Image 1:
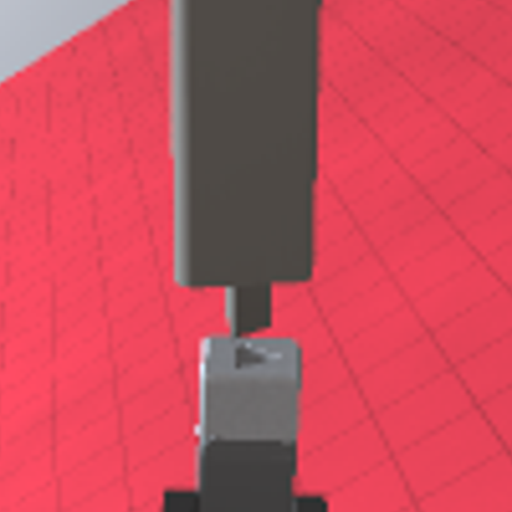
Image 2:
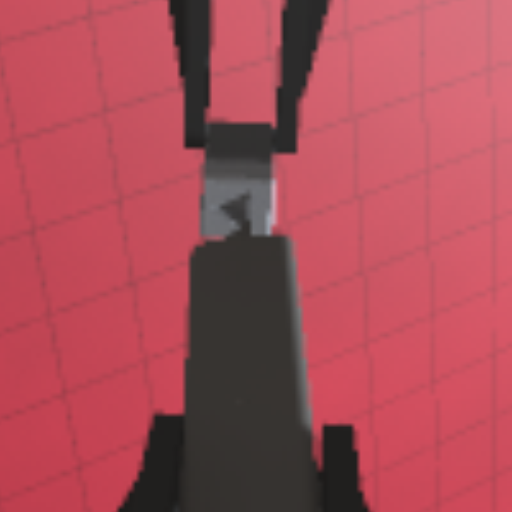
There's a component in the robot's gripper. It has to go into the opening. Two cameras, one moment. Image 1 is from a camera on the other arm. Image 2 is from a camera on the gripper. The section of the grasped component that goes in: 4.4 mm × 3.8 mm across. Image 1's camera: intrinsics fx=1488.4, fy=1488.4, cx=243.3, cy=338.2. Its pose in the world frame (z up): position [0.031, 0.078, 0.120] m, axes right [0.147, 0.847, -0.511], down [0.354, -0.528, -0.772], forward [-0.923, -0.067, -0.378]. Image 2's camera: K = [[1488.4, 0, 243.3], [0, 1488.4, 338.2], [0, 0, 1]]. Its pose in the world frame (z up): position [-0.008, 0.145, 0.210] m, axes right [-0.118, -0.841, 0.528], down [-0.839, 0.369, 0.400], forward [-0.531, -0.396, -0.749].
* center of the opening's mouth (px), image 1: [251, 356]
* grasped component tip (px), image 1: [243, 329]
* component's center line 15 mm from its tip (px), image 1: [244, 171]
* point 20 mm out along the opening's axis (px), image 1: [260, 142]
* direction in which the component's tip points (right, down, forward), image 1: [-0.01, 0.90, 0.43]
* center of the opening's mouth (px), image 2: [236, 210]
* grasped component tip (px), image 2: [242, 236]
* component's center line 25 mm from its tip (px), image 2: [244, 332]
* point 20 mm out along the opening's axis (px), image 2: [233, 276]
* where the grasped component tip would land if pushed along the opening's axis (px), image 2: [242, 233]
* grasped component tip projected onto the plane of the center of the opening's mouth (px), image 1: [243, 340]

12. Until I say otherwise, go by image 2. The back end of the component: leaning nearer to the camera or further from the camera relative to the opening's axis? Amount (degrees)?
further, 2°

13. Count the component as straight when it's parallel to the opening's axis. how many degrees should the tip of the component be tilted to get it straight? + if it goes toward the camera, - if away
-2°

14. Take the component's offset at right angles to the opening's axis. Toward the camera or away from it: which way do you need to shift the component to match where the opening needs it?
Toward

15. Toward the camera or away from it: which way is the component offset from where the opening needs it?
Away

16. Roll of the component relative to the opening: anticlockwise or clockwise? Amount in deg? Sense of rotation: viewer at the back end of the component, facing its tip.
Unclear from this view: probably between 5° anticlockwise and 41° anticlockwise. A closer look or another angle would help.

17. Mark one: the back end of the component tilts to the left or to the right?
right

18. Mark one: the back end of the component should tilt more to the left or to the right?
left

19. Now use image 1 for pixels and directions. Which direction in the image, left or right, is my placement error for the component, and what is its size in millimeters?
Left, 0.8 mm

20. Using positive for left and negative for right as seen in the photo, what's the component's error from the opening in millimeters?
+0.8 mm
